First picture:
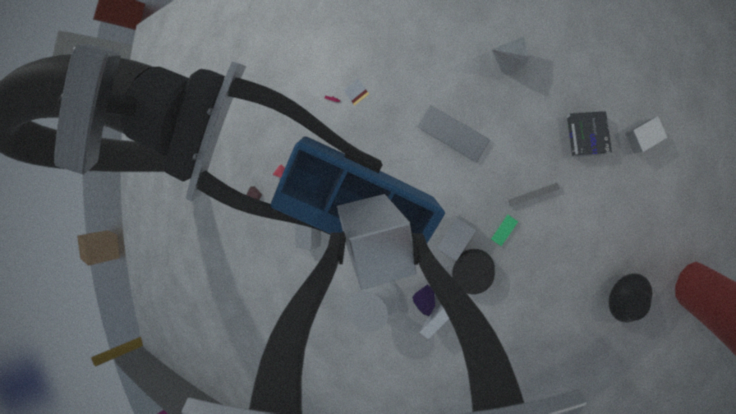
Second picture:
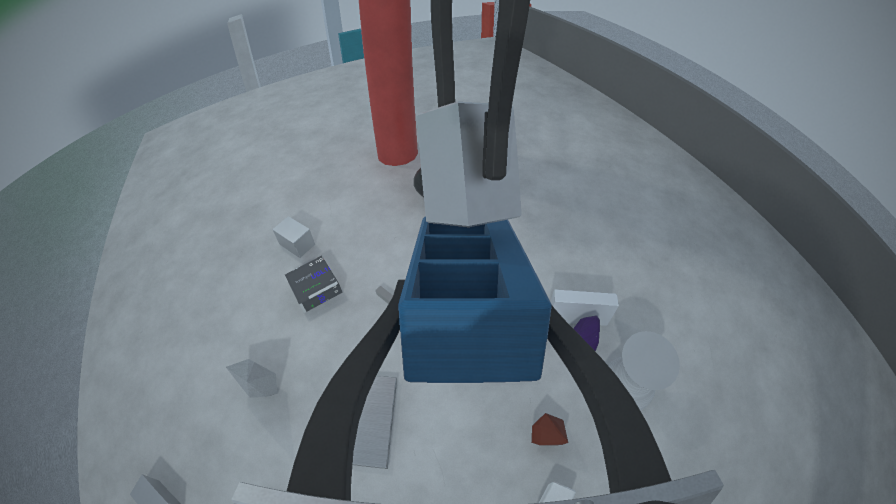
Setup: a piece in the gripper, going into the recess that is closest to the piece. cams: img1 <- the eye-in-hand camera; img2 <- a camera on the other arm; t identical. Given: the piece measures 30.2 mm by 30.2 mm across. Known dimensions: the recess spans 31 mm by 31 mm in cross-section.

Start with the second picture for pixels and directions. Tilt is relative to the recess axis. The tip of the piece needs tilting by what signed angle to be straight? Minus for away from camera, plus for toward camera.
-7°
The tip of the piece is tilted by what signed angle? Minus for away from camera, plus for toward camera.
+7°
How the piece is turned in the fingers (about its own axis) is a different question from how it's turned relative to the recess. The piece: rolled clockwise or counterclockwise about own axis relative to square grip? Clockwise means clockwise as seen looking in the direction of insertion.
counterclockwise
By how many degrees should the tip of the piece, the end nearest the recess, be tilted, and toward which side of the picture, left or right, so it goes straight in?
5° to the left
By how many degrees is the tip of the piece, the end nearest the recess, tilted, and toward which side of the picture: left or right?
5° to the right
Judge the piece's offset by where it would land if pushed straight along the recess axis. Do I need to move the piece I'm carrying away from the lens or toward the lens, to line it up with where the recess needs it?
I need to move it toward the lens.
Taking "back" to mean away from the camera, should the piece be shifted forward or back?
forward
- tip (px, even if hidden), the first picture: (365,221)
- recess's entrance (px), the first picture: (359,202)
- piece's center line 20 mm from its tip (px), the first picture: (372,234)
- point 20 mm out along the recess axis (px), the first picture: (359,213)
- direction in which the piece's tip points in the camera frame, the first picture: [-0.20, -0.32, 0.93]
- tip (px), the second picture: (473,219)
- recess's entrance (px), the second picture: (458,246)
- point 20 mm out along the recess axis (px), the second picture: (458,201)
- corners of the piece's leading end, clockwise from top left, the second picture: (428,222), (477,213), (519,217), (468,227)
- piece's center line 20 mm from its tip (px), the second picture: (469,174)
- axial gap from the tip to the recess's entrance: 10 mm
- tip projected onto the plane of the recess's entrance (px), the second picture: (473,241)
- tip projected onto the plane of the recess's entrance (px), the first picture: (364,215)
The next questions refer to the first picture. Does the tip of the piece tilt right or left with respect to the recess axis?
left
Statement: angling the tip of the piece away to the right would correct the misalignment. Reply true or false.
true
